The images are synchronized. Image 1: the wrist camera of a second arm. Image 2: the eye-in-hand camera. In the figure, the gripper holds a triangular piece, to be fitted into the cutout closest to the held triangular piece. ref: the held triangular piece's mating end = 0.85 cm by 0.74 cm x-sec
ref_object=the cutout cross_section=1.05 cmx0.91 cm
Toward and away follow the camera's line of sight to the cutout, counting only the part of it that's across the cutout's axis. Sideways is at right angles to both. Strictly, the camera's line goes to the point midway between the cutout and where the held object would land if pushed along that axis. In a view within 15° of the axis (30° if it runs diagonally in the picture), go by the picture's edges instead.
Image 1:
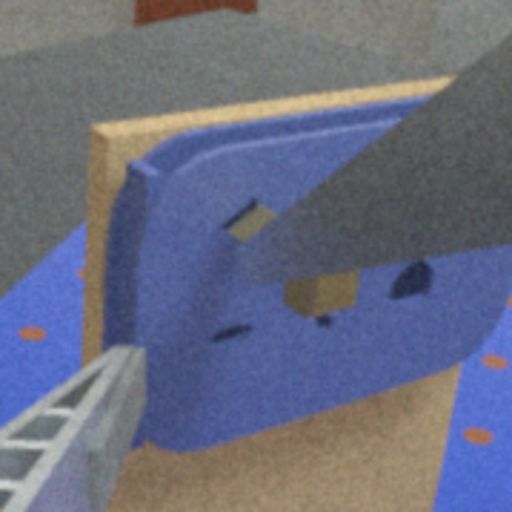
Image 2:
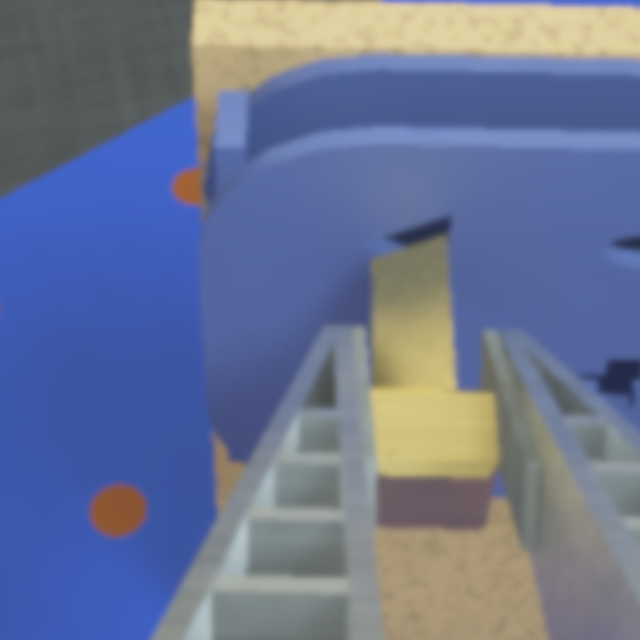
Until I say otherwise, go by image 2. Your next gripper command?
It's lined up and straight, so guide it straight in.
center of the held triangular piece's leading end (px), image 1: (248, 226)
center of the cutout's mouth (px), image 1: (242, 223)
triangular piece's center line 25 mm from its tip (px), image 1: (329, 280)
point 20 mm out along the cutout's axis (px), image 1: (306, 265)
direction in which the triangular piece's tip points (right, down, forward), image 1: [-0.60, -0.34, 0.72]
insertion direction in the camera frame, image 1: [-0.60, -0.34, 0.72]
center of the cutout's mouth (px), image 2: (418, 246)
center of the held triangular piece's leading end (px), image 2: (419, 259)
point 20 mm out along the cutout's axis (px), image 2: (425, 414)
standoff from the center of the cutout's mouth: 1.8 mm
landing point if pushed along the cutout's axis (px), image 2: (419, 246)
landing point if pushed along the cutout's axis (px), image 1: (242, 223)
